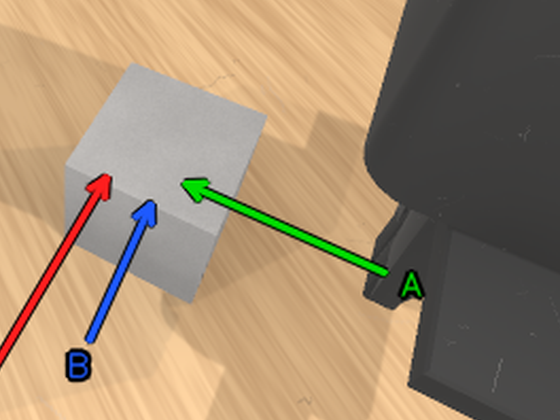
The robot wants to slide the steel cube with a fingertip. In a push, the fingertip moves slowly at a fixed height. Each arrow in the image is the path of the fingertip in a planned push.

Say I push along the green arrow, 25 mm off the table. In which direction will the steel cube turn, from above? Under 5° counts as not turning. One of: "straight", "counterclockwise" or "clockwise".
straight
